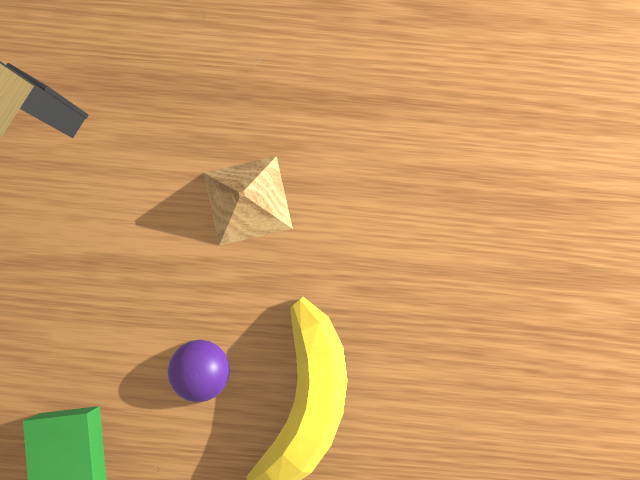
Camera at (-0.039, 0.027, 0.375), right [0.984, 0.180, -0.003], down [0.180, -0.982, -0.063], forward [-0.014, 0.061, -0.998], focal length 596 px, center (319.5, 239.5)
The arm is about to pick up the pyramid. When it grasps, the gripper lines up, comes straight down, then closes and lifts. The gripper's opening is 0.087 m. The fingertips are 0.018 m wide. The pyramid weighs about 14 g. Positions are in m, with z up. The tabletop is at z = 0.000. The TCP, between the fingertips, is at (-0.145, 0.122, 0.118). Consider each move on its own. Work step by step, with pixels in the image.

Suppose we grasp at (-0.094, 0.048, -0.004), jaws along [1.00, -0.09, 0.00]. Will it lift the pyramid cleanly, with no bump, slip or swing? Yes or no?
Open fingertips: (177, 211) and (308, 248)
Their height above the table: -0.004 m
Way in: a finger hits the table at (314, 235).
Answer: No

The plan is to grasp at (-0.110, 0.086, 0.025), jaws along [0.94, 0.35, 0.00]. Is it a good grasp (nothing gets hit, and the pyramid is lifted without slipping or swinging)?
Open fingertips: (149, 170) and (293, 145)
Their height above the table: 0.025 m
Way in: clear.
Between the pads: nothing. They close 0.010 m to the side of it.
Answer: No
